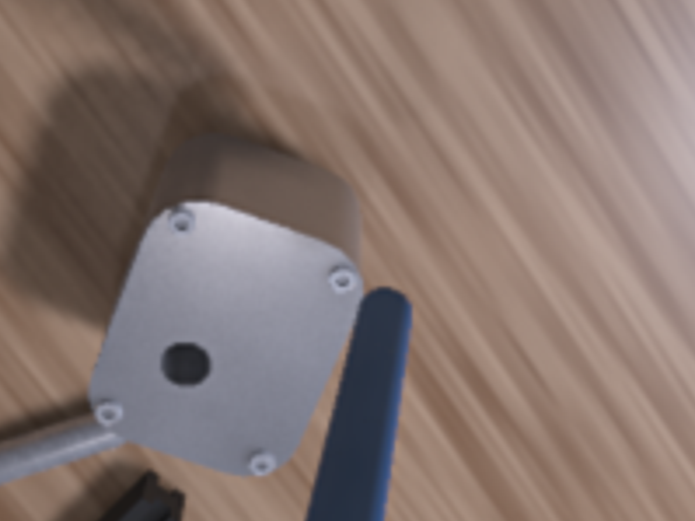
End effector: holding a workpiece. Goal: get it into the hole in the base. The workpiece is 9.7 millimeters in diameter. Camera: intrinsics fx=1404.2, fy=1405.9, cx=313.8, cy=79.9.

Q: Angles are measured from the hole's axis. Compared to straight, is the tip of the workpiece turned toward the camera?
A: No
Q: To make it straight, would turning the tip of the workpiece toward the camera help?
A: Yes
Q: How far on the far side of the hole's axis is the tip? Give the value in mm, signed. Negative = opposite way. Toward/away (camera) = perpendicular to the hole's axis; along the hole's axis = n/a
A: -25.0
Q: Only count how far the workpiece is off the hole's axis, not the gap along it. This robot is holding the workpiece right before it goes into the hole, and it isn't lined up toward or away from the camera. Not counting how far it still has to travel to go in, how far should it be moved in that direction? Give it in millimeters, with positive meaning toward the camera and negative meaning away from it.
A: -25.0 mm
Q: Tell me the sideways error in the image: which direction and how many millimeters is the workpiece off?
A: Right, 35.5 mm
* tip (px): (385, 313)
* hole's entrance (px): (185, 364)
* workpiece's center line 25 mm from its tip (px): (374, 368)
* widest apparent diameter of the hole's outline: 52 px
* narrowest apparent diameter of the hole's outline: 45 px
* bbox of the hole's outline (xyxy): [159, 341, 211, 386]
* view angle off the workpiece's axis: 21°
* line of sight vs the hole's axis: 33°
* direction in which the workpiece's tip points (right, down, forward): [0.12, -0.19, 0.98]
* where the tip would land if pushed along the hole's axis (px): (382, 264)
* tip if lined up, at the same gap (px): (175, 418)
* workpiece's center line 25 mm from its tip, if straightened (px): (389, 393)
